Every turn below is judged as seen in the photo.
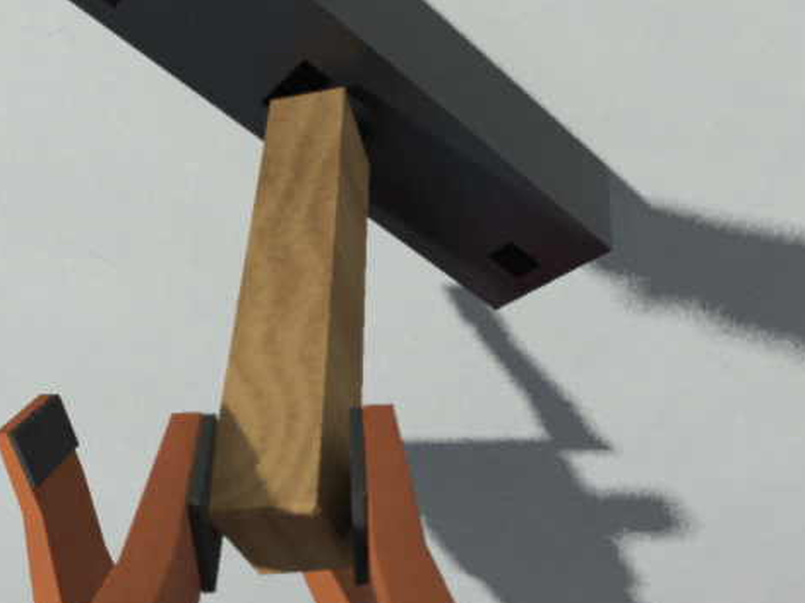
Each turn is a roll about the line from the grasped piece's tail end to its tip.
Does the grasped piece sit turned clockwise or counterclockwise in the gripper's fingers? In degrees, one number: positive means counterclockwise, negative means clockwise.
14
